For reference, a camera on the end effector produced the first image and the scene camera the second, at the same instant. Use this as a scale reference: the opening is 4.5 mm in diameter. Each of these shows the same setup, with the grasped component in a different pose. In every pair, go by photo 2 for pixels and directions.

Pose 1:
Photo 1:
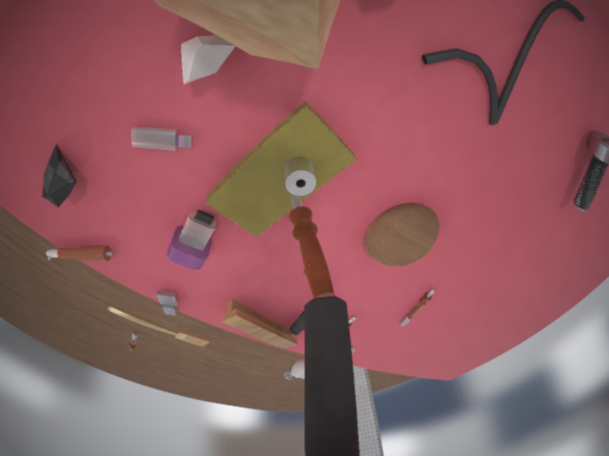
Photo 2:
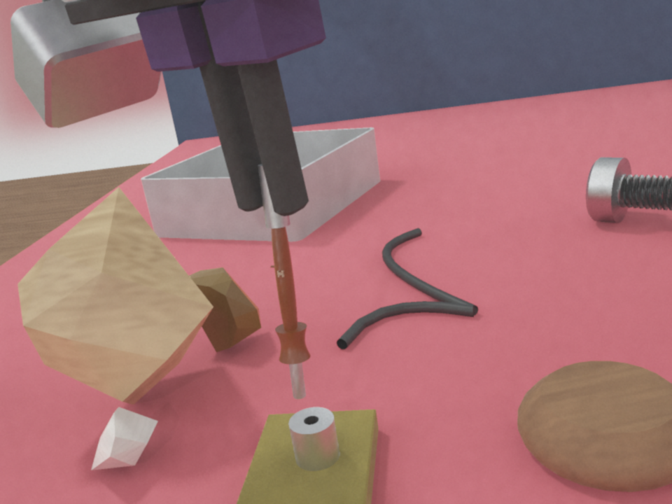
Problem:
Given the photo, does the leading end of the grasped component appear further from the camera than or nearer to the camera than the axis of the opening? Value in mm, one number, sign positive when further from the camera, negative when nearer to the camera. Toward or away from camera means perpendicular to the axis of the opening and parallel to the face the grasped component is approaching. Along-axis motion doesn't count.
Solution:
-2.4
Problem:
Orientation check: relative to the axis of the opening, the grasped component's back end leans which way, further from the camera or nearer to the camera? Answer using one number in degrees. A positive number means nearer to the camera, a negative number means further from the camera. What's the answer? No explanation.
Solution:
-5
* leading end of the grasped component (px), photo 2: [299, 396]
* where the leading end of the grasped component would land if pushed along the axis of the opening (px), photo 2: [305, 425]

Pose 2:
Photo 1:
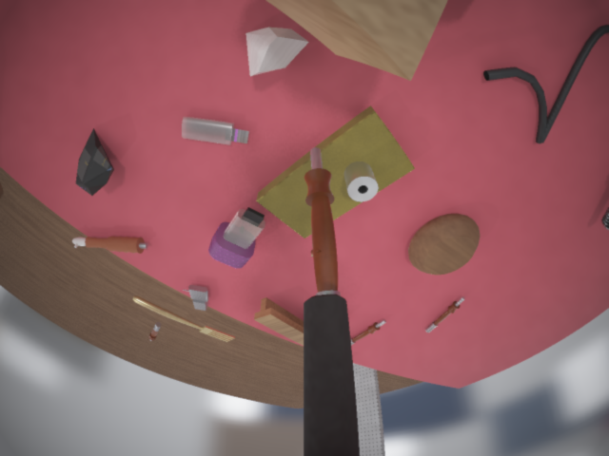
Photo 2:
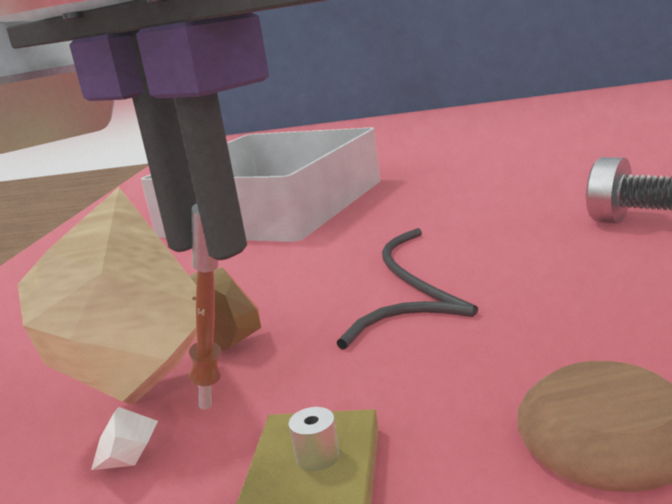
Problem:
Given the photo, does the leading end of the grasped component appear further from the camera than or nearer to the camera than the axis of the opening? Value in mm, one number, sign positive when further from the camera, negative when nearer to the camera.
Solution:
9.9
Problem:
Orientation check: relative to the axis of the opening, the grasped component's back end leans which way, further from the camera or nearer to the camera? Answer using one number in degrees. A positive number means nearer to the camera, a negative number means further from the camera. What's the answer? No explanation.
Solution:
15
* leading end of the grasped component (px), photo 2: [205, 405]
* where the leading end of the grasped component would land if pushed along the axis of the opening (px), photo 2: [210, 427]
